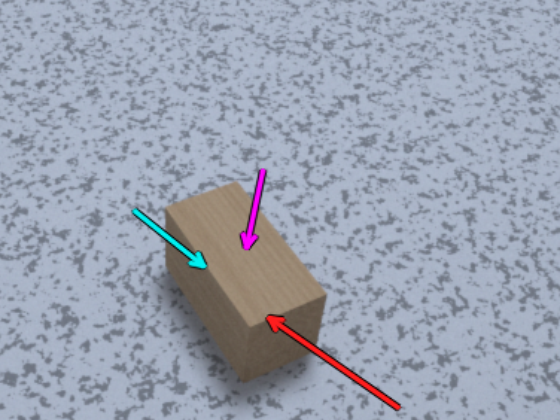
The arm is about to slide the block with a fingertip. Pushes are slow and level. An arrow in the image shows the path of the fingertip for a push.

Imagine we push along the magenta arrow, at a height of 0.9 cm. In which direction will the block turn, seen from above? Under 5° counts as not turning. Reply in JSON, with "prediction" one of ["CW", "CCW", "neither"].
{"prediction": "CCW"}
